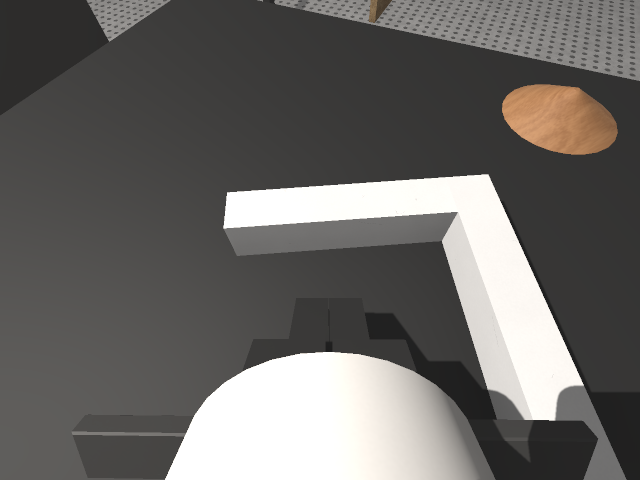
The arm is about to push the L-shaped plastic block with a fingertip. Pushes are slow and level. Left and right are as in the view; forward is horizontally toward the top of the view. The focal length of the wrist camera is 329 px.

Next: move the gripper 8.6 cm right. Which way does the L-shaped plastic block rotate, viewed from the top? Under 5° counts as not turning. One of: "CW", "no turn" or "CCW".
CCW

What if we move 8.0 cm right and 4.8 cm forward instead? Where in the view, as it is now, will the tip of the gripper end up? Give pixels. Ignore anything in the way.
[488, 225]

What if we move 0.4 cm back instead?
[329, 329]

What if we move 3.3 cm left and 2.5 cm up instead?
[238, 299]

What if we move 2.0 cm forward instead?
[328, 277]

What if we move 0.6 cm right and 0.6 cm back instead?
[343, 334]
